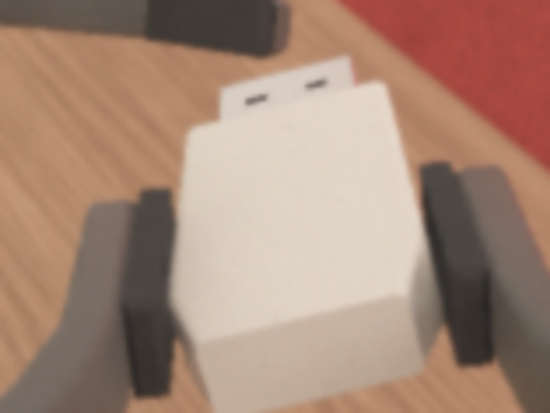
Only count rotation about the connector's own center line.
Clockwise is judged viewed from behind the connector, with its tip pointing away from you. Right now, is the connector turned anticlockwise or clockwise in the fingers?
Anticlockwise
